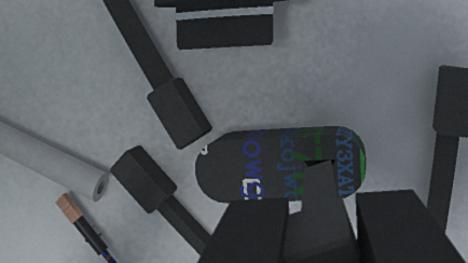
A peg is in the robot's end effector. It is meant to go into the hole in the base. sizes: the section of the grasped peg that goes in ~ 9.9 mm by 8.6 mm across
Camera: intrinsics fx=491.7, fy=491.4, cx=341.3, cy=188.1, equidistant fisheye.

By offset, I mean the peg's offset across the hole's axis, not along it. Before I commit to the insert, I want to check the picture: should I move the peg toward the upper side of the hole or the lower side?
Move it toward the lower side in the picture.
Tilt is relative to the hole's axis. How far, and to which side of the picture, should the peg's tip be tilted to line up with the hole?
6° to the right
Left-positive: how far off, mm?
-1 mm
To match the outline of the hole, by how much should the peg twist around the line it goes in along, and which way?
Clockwise, 15°.
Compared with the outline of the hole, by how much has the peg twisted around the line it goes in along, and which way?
Anticlockwise, 15°.
